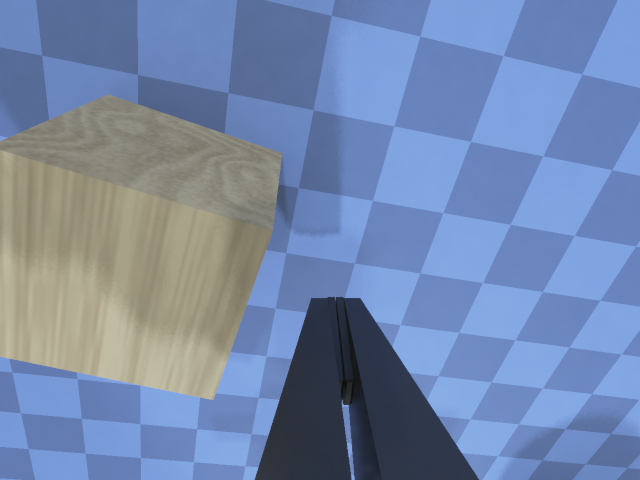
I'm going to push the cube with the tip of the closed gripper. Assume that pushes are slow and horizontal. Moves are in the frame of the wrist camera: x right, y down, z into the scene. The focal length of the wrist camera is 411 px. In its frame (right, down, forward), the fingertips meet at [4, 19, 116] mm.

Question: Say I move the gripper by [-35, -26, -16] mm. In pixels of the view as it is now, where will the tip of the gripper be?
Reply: [191, 213]

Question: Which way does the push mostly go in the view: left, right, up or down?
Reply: left

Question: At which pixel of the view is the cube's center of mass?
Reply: [158, 239]

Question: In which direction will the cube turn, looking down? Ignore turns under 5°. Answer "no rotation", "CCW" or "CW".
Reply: CCW

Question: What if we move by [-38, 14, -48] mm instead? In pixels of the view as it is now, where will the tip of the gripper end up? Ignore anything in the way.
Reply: [112, 444]
